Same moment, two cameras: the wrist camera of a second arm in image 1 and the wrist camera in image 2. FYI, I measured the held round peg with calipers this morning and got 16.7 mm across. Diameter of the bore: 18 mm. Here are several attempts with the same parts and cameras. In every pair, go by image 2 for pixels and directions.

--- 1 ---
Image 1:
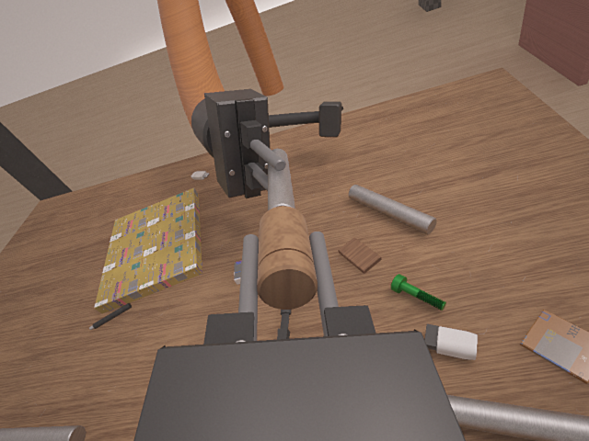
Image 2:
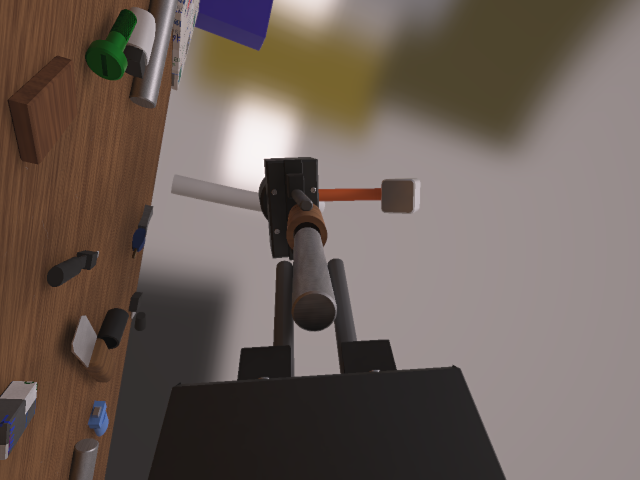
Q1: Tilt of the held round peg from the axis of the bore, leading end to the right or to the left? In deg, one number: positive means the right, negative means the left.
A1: 0.1

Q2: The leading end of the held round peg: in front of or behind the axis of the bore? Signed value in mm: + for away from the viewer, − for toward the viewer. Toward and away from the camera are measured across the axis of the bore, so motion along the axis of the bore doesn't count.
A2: 0

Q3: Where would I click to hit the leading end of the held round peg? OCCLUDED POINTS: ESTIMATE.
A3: (307, 240)

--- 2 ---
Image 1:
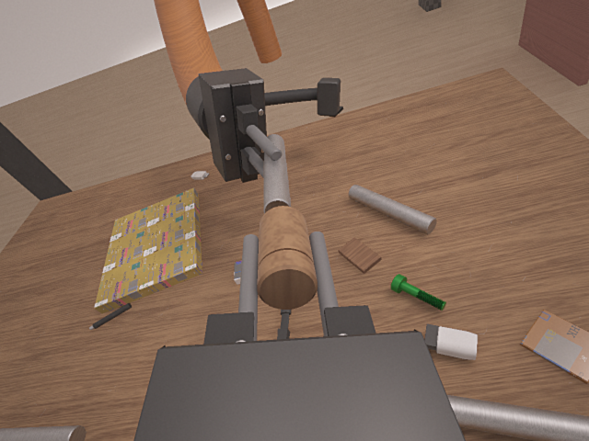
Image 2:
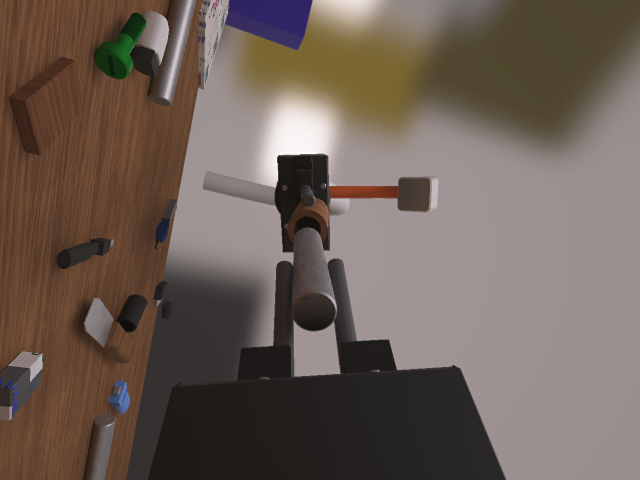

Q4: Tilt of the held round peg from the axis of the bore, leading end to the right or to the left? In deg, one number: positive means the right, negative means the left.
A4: -5.6

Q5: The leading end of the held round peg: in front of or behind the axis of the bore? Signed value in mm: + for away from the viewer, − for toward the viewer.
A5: 2

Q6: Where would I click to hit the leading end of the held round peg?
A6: (307, 240)

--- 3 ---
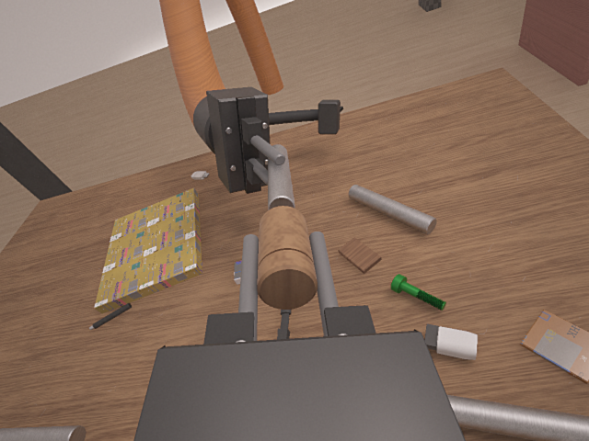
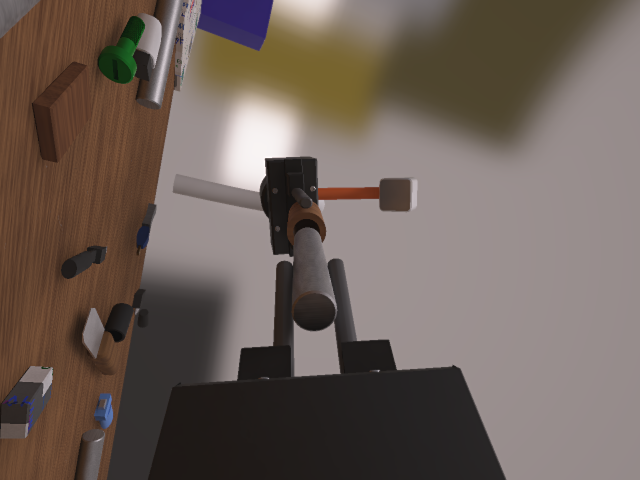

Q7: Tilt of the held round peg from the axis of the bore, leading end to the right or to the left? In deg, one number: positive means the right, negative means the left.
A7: 0.0

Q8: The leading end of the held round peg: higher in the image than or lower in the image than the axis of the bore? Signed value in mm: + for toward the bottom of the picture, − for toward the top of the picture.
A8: 0

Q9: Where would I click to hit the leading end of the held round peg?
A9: (307, 240)

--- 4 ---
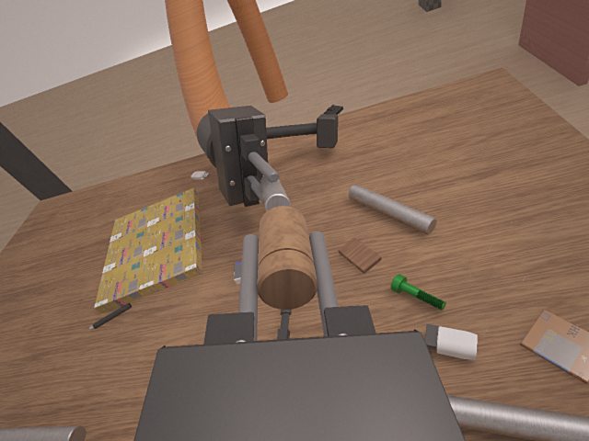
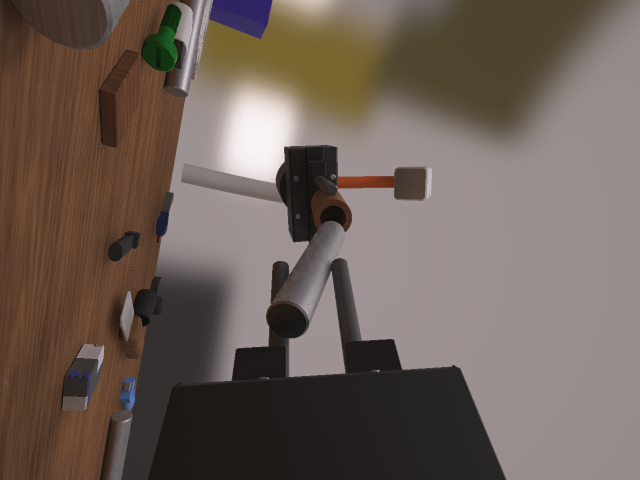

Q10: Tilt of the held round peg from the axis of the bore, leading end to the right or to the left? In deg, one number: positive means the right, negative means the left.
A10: 15.8

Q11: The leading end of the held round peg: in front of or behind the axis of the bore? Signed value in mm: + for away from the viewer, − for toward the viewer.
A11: 1

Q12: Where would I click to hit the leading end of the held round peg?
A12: (331, 233)
